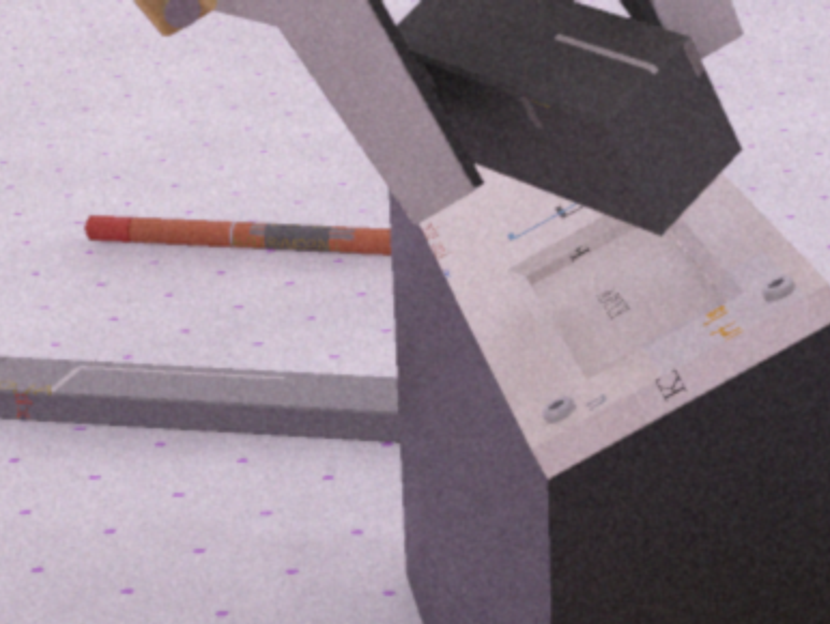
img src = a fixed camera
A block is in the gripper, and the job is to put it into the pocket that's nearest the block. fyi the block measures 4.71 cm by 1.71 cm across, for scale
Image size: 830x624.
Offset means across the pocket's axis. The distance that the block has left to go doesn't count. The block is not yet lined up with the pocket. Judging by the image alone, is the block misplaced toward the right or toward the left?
Toward the right
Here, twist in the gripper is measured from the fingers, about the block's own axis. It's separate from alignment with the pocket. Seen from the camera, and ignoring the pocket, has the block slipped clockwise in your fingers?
No
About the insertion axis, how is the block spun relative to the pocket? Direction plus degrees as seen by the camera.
CCW 25°
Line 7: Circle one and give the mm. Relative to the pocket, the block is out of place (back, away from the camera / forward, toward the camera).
Back, away from the camera, 2.8 mm
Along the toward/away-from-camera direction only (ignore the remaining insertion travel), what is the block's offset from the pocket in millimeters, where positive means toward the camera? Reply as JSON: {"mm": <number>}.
{"mm": -2.8}
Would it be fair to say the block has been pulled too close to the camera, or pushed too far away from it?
pushed
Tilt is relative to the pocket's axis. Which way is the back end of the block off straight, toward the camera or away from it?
Toward the camera, by 20°.
